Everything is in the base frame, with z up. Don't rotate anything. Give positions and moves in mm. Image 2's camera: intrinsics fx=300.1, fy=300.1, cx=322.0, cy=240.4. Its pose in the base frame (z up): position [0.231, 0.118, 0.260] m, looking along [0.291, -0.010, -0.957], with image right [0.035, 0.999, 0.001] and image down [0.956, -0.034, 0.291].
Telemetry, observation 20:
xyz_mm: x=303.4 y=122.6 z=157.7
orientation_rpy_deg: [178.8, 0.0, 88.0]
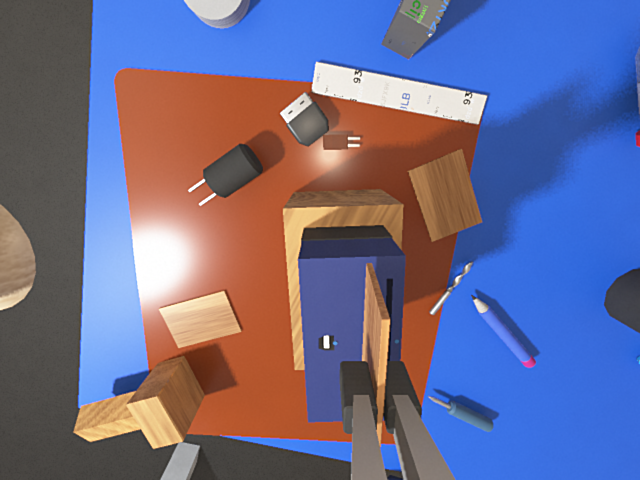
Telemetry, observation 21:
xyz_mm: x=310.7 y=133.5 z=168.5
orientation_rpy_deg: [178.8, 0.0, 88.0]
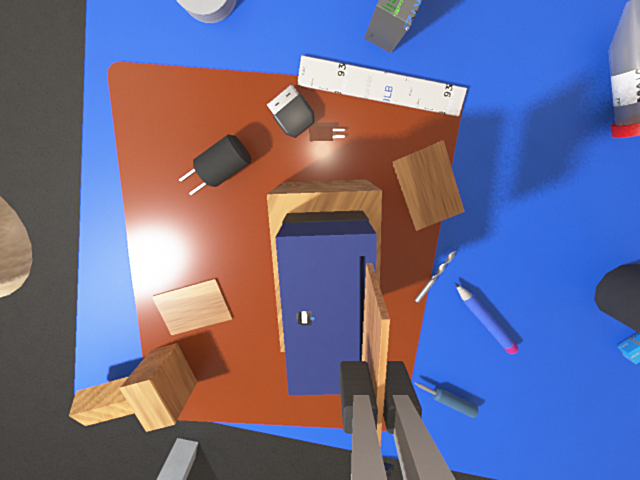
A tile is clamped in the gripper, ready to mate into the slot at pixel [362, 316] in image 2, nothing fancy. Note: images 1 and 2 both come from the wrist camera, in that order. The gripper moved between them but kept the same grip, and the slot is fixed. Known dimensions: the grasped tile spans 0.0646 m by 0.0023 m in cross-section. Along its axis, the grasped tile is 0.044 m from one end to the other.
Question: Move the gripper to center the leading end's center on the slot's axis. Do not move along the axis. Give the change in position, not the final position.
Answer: x=2.9 y=0.4 z=0.0
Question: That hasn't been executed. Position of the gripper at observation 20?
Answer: x=303.4 y=122.6 z=157.7
